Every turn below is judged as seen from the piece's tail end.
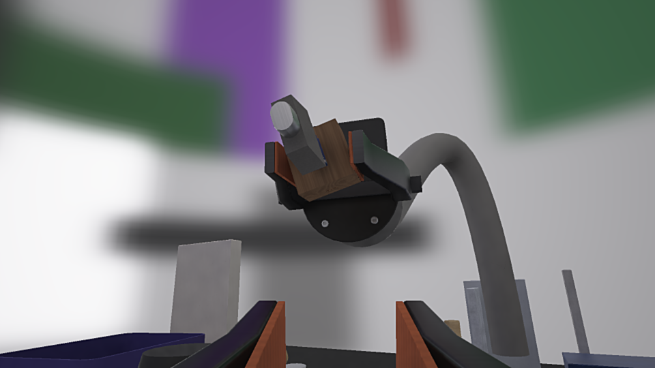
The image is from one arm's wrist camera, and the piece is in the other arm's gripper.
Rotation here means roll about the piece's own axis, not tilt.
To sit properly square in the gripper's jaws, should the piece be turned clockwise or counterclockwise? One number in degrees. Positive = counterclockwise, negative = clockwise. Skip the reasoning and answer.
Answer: 16
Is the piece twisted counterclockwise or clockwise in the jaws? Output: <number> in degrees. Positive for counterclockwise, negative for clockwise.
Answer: -16
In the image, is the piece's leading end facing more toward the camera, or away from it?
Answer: toward
